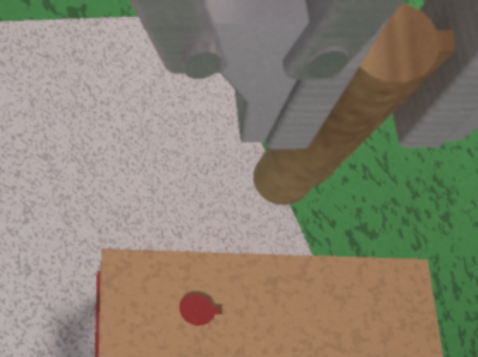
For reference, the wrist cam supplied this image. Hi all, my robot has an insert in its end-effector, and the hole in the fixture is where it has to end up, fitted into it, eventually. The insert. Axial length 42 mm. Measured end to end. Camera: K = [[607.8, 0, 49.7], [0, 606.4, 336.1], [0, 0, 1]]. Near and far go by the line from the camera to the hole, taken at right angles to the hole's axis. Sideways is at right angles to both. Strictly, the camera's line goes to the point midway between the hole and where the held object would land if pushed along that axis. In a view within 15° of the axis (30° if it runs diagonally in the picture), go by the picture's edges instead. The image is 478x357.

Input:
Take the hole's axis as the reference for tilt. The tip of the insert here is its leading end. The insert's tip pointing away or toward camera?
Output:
away
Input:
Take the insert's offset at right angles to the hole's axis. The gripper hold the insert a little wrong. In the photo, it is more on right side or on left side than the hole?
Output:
Right side
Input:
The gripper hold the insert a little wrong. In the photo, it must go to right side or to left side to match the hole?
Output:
Left side
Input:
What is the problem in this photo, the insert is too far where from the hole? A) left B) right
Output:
B
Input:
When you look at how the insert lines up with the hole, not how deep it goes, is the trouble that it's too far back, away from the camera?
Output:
No
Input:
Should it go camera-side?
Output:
No.
